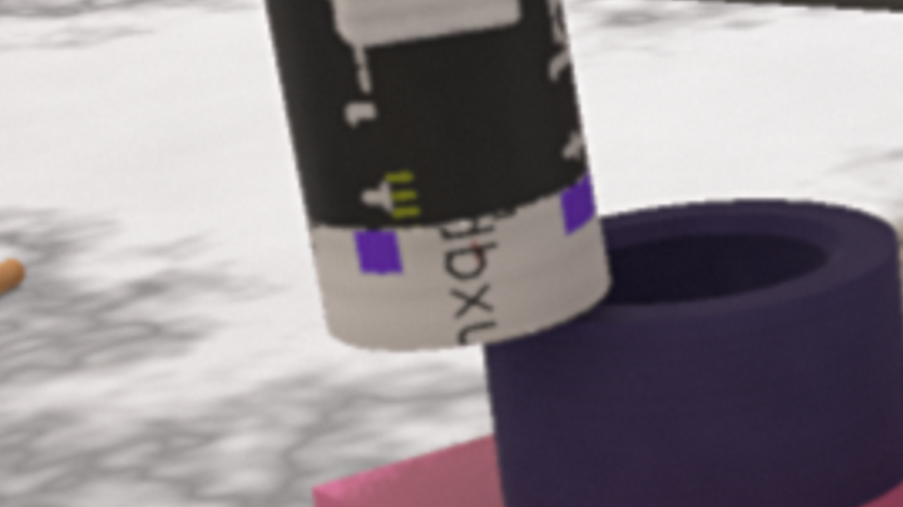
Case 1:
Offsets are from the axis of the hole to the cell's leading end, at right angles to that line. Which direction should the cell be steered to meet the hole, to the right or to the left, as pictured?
It should be steered to the right.
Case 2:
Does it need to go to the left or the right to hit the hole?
right
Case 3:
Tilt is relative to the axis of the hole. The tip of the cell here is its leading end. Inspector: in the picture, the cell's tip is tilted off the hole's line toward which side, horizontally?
Right
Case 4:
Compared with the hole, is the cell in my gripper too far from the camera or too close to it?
It's too close to the camera.
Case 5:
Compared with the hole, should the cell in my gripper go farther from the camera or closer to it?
It should go farther from the camera.
